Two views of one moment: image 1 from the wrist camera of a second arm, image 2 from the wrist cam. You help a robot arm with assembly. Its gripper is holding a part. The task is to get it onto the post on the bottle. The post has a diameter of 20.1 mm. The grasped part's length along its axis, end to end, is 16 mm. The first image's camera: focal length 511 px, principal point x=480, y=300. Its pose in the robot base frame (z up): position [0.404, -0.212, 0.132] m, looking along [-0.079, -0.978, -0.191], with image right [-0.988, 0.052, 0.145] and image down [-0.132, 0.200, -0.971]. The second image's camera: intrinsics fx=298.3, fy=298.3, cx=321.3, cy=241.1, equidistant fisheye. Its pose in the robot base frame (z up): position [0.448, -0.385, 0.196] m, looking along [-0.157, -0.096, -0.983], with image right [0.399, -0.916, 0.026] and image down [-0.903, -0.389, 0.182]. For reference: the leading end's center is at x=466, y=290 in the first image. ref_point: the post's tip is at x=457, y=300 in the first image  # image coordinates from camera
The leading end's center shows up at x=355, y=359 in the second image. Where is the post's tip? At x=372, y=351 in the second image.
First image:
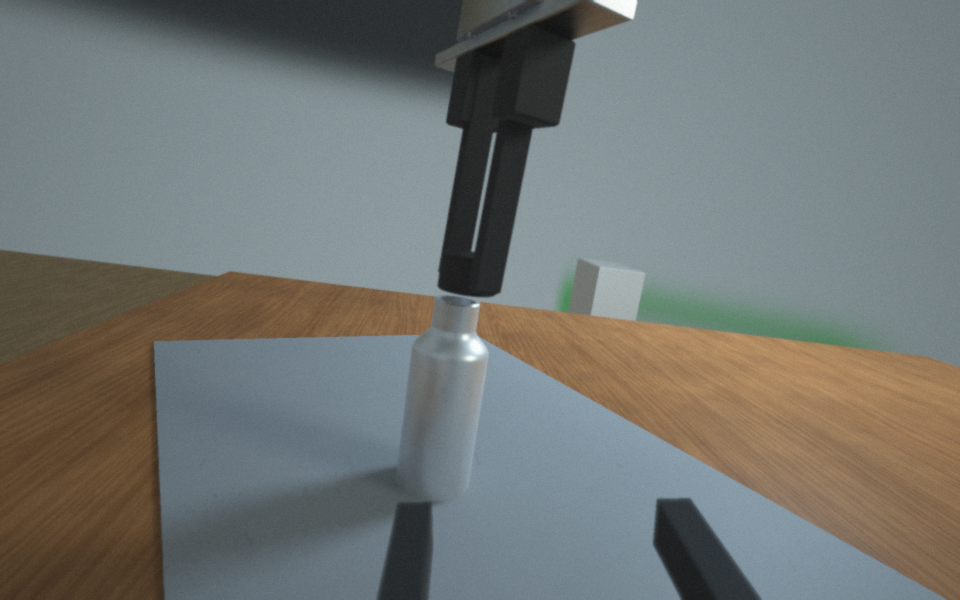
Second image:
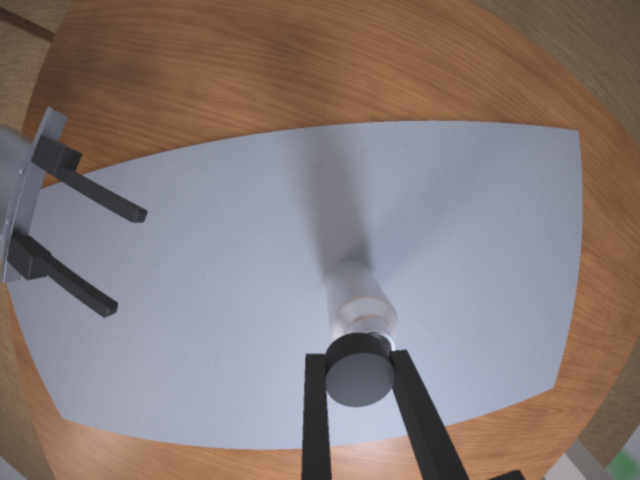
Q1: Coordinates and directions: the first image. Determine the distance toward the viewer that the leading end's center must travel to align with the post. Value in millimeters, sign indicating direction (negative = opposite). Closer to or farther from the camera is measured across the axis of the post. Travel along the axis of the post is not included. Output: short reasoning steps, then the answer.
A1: The first image: leading end at x=466, y=290, post at x=457, y=300
The second image: leading end at x=355, y=359, post at x=372, y=351
Let g be the gap along the axis, d the offset away from the first image's camera, and s the offset to the right in the first image
s ≈ 3.3 mm
In the first image it looks 4.5 mm out along the axis: 0.98 g + 0.2 d = 4.5
In the second image it looks -7.7 mm across the axis (right is positive): 0.7 d - 0.72 s = -7.7
Solving: g = 6.1 mm, d = -7.6 mm
Final answer: -7.6

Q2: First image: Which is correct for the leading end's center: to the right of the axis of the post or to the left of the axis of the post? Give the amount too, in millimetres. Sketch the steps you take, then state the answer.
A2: Leading end at x=466, y=290, post at x=457, y=300
Gap along the axis ≈ 6.1 mm
Pushed straight on, it lands at x=464, y=304
Its miss has a component of 7.6 px to the right
Scale that way ≈ 2.3 px/mm
Offset = 7.6 / 2.3 = 3.3 mm
Final answer: 3.3 mm right
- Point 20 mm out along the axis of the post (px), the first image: x=463, y=255
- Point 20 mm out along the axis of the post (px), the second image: x=382, y=378
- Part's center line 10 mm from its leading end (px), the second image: x=358, y=373
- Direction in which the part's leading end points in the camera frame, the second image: [-0.02, -0.18, 0.98]
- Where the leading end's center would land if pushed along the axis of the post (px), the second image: x=353, y=351

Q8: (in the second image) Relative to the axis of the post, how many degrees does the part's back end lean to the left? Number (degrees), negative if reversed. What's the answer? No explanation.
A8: 0
